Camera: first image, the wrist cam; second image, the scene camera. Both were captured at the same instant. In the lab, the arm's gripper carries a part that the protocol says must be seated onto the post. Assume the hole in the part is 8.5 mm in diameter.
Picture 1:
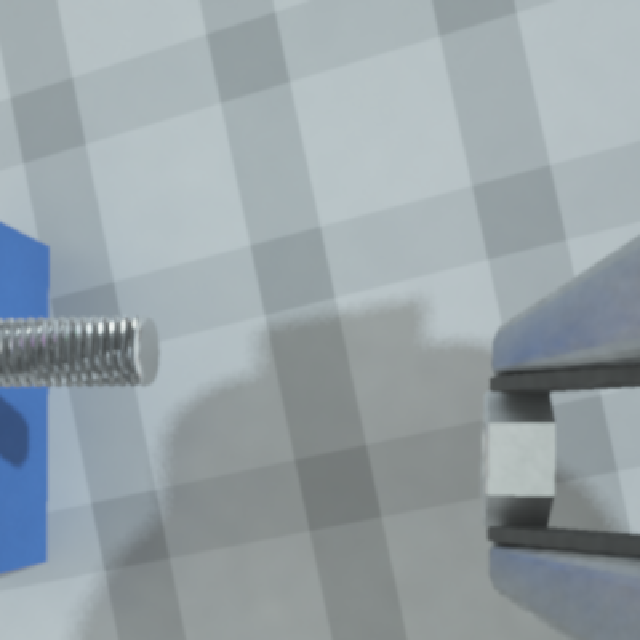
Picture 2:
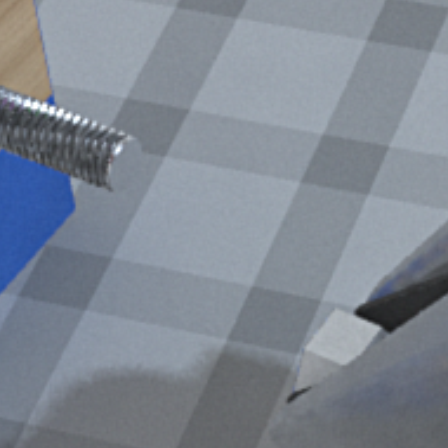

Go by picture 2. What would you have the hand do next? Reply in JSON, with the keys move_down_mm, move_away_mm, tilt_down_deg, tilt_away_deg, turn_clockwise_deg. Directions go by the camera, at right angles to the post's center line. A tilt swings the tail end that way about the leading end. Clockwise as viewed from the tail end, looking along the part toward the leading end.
{"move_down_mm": -13.8, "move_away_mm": 0.9, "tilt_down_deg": -1, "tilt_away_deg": -1, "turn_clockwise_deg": 0}
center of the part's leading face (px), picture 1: [483, 459]
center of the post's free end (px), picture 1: [150, 350]
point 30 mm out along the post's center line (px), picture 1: [427, 346]
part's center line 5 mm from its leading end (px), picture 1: [531, 459]
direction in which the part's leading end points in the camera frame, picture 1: [-0.97, -0.01, 0.22]
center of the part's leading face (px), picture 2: [320, 361]
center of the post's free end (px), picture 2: [126, 166]
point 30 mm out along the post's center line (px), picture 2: [324, 243]
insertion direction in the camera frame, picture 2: [-0.86, -0.34, 0.39]
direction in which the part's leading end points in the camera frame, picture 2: [-0.86, -0.35, 0.38]
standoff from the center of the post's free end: 36 mm
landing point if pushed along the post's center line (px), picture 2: [83, 264]
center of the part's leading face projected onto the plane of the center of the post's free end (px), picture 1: [168, 456]
